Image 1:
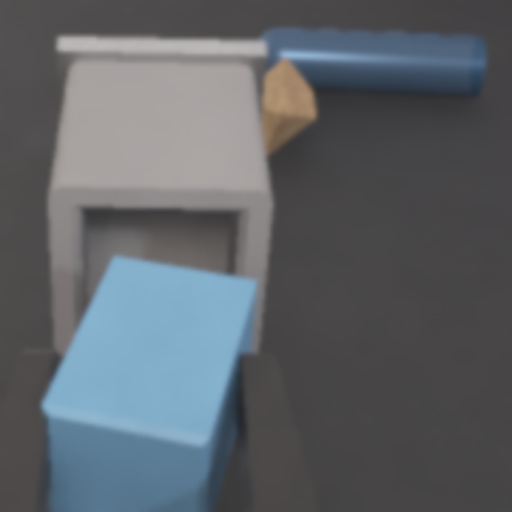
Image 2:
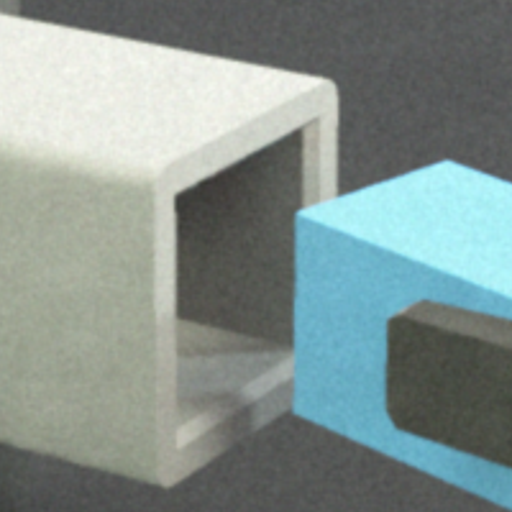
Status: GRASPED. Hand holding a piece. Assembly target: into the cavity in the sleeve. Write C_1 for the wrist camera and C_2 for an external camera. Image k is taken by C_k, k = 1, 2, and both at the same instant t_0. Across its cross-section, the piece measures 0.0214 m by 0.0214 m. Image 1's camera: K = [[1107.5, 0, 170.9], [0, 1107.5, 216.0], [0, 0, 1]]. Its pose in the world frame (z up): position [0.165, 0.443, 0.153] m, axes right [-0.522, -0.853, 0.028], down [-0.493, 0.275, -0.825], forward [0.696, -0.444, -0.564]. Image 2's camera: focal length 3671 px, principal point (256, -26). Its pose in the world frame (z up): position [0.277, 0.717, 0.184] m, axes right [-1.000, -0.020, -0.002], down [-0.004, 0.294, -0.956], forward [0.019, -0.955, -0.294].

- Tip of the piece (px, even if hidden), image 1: (184, 320)
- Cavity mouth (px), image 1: (158, 278)
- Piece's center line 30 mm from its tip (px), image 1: (130, 465)
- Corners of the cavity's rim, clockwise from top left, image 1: (80, 213), (240, 216), (231, 338), (82, 335)
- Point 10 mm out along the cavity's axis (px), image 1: (158, 318)
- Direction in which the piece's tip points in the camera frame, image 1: [0.24, -0.55, 0.80]
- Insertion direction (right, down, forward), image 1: [0.00, -0.56, 0.83]
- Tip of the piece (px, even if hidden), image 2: (364, 283)
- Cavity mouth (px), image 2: (249, 279)
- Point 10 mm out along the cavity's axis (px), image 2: (333, 299)
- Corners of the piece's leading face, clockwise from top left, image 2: (296, 216), (433, 169), (429, 346), (293, 398)
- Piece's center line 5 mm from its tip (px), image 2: (399, 297)
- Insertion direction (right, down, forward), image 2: [-0.85, -0.16, 0.51]
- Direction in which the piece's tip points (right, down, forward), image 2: [-0.69, -0.23, 0.69]
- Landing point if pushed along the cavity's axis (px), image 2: (269, 261)
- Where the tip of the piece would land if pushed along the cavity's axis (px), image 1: (183, 275)

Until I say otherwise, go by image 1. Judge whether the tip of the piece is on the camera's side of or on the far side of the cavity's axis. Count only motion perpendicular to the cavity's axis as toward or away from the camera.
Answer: Camera's side

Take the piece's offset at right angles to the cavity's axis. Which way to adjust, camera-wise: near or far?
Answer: Far.

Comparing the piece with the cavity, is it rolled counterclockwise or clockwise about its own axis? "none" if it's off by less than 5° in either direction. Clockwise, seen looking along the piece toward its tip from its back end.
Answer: none

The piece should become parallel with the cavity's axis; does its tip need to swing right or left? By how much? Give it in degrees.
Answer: Left, 14°

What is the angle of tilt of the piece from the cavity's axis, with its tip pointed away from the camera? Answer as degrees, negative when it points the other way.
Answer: 0
